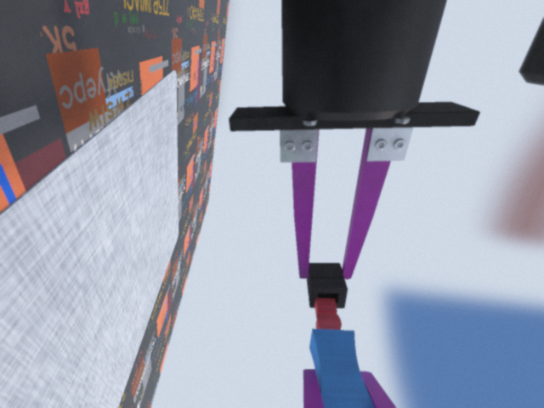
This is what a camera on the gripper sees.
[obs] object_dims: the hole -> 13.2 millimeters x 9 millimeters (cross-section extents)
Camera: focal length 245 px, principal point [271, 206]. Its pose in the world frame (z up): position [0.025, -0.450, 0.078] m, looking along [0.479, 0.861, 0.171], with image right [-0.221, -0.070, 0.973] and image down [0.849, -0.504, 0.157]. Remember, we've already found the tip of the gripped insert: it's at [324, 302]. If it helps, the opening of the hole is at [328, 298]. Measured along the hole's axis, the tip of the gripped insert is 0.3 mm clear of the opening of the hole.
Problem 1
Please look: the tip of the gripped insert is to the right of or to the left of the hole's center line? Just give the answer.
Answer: Left
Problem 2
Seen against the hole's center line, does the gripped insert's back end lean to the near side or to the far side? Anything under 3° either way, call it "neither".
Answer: neither
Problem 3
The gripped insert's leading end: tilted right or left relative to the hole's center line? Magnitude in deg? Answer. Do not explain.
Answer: Left, 0.2°
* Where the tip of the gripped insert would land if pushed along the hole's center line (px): [324, 301]
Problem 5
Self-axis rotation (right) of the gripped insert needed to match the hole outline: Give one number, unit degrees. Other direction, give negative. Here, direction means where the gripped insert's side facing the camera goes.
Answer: -2.5
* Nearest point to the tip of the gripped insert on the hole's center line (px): [328, 298]
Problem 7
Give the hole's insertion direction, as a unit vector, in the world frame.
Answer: [0.00, 0.99, 0.12]
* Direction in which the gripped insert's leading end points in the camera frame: [0.04, -0.50, 0.87]
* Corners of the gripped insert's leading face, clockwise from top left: [316, 298], [333, 298], [332, 306], [315, 305]
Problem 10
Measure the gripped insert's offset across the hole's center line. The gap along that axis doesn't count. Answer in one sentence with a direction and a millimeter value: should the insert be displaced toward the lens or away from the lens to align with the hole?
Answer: It should be displaced 3 mm toward the lens.
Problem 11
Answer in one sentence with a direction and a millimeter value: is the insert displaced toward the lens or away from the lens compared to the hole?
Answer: It is displaced 3 mm away from the lens.
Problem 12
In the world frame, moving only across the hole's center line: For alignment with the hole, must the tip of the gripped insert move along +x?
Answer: No
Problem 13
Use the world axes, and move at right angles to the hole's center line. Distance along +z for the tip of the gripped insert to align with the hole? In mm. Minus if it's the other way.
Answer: 1
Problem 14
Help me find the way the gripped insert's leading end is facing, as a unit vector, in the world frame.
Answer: [-0.02, 0.99, 0.11]
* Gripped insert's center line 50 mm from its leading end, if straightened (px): [340, 394]
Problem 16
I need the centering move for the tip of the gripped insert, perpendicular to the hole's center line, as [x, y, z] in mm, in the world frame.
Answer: [-3.7, -0.1, 1.2]
